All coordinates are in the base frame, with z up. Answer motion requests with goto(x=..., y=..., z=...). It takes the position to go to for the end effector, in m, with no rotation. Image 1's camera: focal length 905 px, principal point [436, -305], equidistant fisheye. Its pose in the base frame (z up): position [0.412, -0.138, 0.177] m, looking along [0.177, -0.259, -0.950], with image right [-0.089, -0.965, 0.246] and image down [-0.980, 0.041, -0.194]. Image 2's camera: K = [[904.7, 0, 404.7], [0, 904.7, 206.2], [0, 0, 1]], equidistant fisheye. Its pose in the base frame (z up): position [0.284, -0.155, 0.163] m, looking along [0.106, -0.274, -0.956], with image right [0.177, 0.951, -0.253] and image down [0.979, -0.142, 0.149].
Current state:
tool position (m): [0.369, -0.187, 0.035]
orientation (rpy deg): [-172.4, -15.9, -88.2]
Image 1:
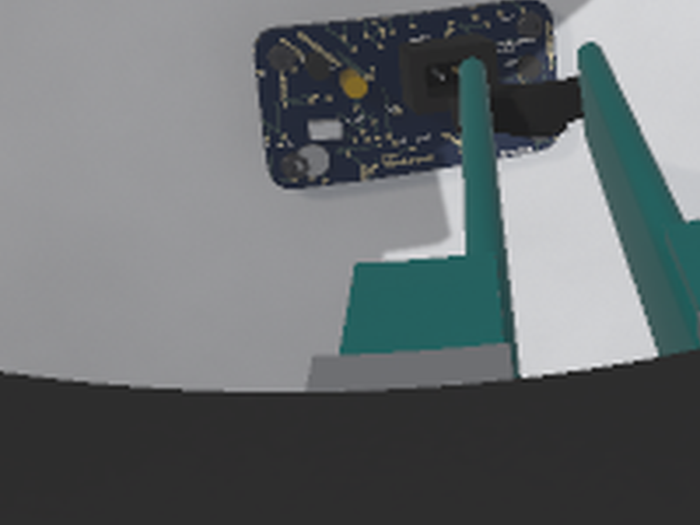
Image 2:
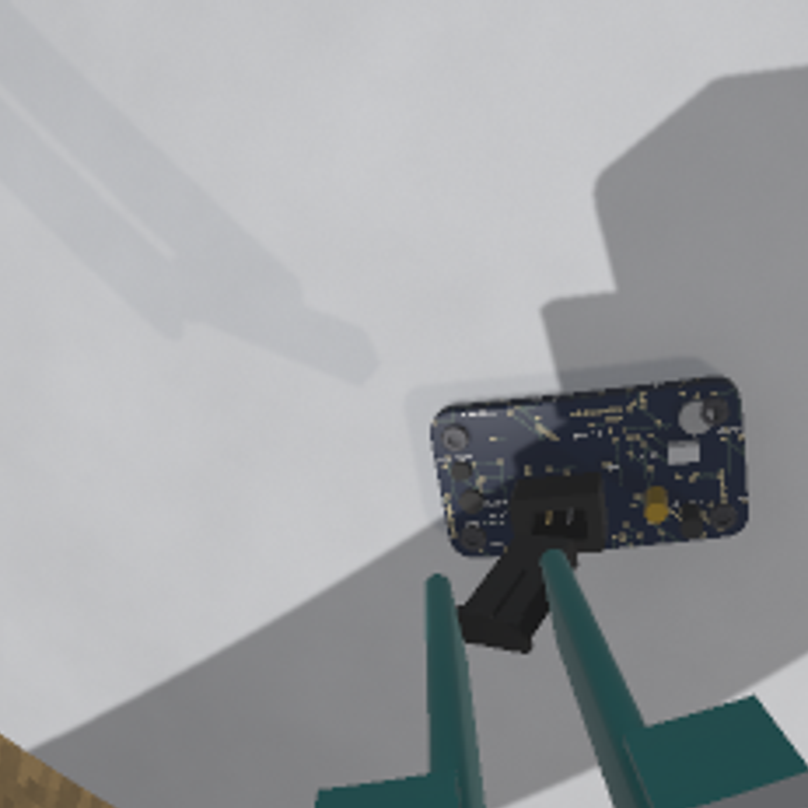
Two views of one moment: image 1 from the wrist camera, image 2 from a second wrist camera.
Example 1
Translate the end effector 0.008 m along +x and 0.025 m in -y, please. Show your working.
Now at [0.369, -0.187, 0.035]
Move by [0.008, -0.025, 0.000]
x: 0.369 + 0.008 = 0.377
y: -0.187 - 0.025 = -0.212
z: 0.035 + 0.000 = 0.035
Final answer: goto(x=0.377, y=-0.212, z=0.035)

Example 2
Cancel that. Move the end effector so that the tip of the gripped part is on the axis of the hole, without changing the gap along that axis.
goto(x=0.372, y=-0.187, z=0.035)

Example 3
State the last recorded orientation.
[-172.4, -15.9, -88.2]
